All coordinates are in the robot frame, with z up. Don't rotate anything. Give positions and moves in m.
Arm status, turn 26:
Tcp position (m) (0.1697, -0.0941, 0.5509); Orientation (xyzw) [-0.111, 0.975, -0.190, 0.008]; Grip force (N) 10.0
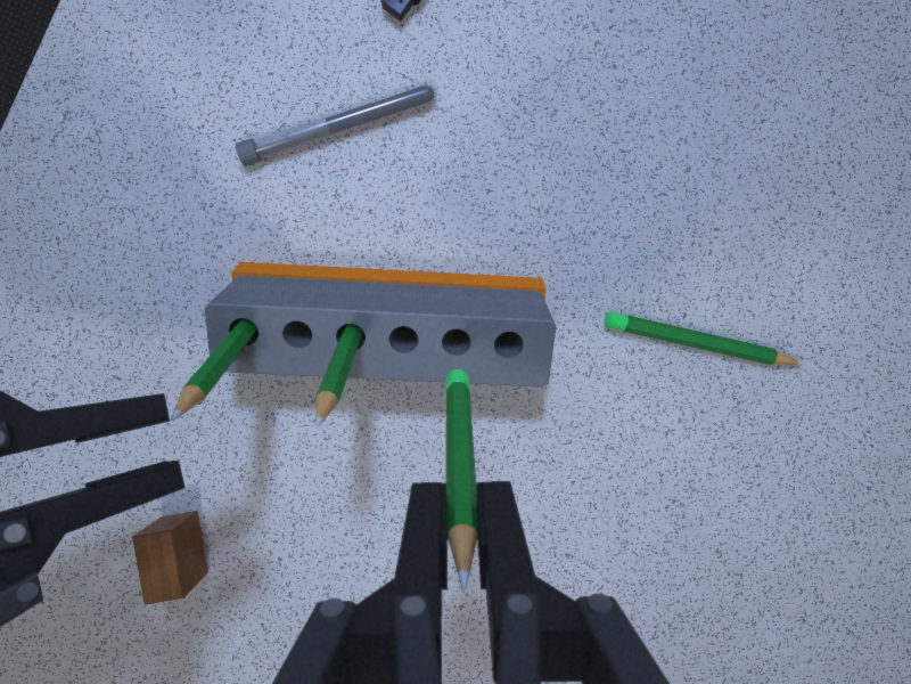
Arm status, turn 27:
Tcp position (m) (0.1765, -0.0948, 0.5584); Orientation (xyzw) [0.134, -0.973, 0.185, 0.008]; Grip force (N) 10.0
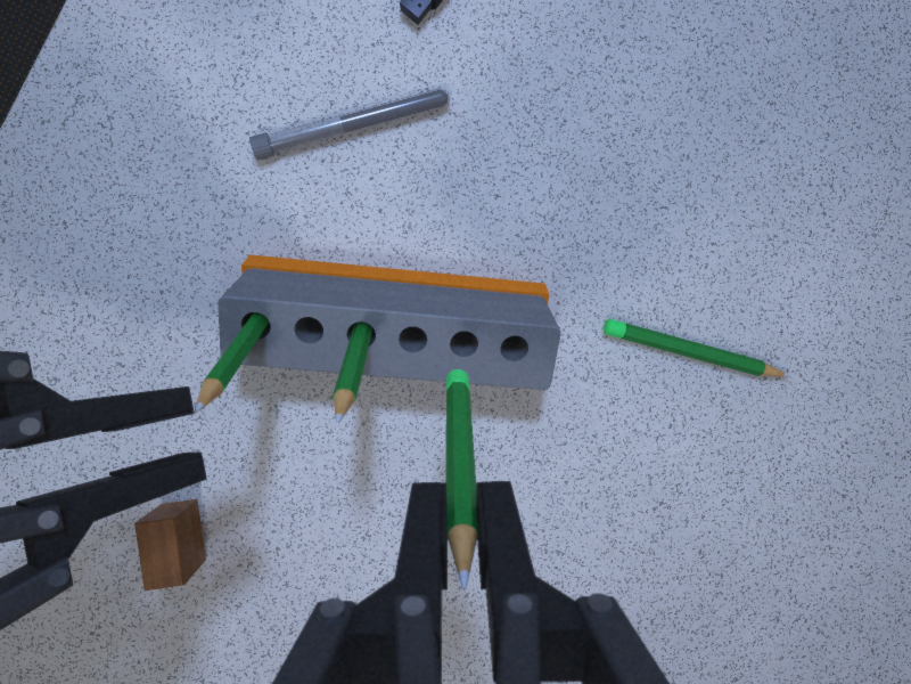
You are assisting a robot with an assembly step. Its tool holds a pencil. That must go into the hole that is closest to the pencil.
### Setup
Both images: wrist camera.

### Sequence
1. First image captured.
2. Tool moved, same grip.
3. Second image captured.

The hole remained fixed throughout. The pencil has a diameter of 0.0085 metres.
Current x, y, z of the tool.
(0.1765, -0.0948, 0.5584)
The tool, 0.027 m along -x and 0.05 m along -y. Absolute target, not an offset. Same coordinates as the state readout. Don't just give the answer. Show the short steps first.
Now at (0.1765, -0.0948, 0.5584)
Move by (-0.0270, -0.0500, 0.0000)
x: 0.1765 - 0.0270 = 0.1495
y: -0.0948 - 0.0500 = -0.1448
z: 0.5584 + 0.0000 = 0.5584
=> (0.1495, -0.1448, 0.5584)
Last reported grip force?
10.0 N
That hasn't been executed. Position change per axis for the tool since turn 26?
(0.0068, -0.0007, 0.0075)
